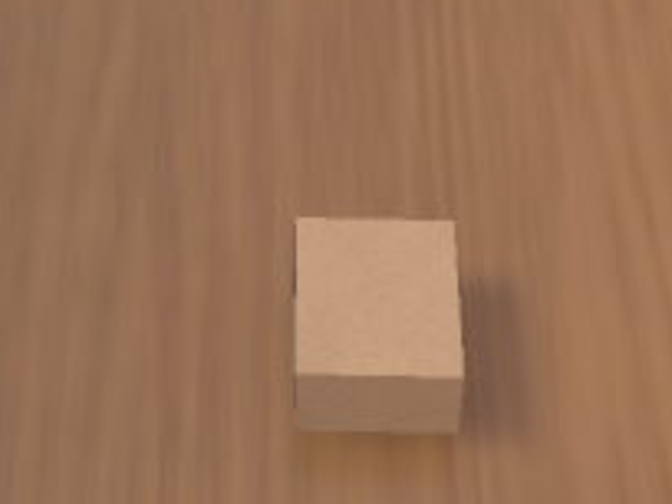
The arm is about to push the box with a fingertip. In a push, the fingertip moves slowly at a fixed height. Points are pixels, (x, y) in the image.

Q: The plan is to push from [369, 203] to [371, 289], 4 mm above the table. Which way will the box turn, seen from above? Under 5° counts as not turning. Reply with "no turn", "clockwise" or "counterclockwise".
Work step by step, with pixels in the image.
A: In the image, it goes mostly down.
The center of mass is at [375, 323]. Projected to the push's height, it's at [373, 341].
The push's line passes through the center of mass.
Pushing down, through the center of mass, slides it with almost no turn.
Answer: no turn
